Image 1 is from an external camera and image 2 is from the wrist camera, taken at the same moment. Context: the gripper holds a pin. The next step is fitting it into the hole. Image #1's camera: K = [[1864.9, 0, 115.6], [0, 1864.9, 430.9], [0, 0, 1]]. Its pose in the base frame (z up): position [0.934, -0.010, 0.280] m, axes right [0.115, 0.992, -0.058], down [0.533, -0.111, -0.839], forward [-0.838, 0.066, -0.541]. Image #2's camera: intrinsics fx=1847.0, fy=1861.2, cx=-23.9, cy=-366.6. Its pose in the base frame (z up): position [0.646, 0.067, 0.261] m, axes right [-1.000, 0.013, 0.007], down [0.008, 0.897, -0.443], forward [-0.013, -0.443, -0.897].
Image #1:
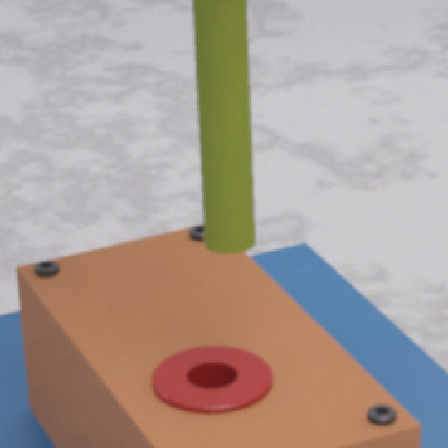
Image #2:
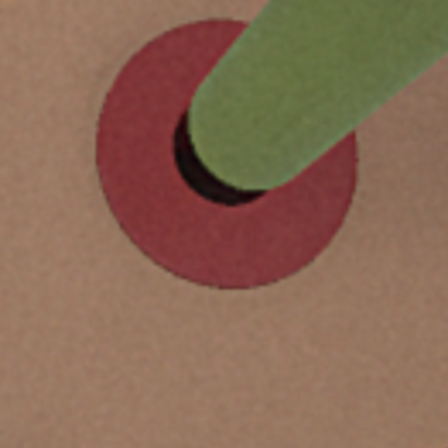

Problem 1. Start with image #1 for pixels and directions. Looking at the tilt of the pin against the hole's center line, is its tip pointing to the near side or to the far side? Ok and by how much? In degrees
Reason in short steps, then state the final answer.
If it were straight, the pin would be seen about 63° from end-on
It's seen about 67° from end-on
Its top leans 67 - 63 = 4° to the far side, so its tip points to the near side
=> 4° to the near side

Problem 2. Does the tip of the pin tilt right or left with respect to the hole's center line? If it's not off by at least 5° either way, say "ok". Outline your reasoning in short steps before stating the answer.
Tip at [230, 243]
30 mm back along its center line: [223, 90]
If it were straight, that would be at [226, 94]
The difference has a component of 2.4 px left
At about 5.56 px/mm, that's 2.4 / 5.56 = 0.4 mm
Its top leans asin(0.4 / 30) = 1° that way, so its tip points right
=> ok

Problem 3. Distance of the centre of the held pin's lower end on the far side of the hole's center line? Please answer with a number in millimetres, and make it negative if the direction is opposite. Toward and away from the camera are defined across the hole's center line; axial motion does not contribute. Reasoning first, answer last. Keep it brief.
Image #1: tip at [230, 243], hole at [212, 375]
Image #2: tip at [251, 125], hole at [227, 148]
Let g be the gap along the axis, d the offset away from image #1's camera, and s the offset to the right in image #1
s ≈ 4.3 mm
In image #1 it looks 24.7 mm out along the axis: 0.86 g + 0.52 d = 24.7
In image #2 it looks 0.5 mm across the axis (right is positive): 0.88 d + 0.48 s = 0.5
Solving: g = 29.8 mm, d = -1.8 mm
=> -1.8
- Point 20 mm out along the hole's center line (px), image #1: [209, 286]
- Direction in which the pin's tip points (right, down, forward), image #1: [0.07, 0.87, 0.48]
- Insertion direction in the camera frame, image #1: [0.06, 0.84, 0.54]
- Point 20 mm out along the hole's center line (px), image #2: [259, 100]
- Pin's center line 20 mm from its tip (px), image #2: [315, 61]
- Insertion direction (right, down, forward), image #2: [-0.01, 0.44, 0.90]
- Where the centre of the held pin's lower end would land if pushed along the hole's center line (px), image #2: [205, 193]
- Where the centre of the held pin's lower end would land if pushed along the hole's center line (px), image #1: [234, 379]

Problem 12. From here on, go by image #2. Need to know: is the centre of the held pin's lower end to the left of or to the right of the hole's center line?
Left
